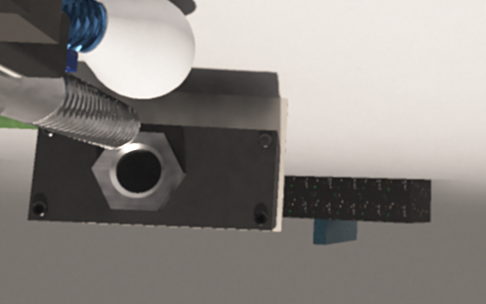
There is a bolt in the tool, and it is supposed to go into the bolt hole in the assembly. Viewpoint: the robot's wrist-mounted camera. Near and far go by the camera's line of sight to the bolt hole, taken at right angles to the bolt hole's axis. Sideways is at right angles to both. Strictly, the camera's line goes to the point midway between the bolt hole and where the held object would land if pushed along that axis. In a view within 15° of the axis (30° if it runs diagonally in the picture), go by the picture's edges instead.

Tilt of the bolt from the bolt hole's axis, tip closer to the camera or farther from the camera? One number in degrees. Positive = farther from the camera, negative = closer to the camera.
-5
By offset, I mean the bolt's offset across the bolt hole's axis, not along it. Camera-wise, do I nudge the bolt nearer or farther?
nearer
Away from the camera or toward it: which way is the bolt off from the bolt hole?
away
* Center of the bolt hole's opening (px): (137, 170)
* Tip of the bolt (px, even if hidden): (117, 126)
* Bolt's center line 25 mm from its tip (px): (90, 115)
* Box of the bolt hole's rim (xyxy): [114, 148, 160, 193]
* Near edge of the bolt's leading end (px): (137, 133)
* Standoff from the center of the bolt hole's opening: 31.4 mm
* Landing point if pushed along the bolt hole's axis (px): (138, 136)
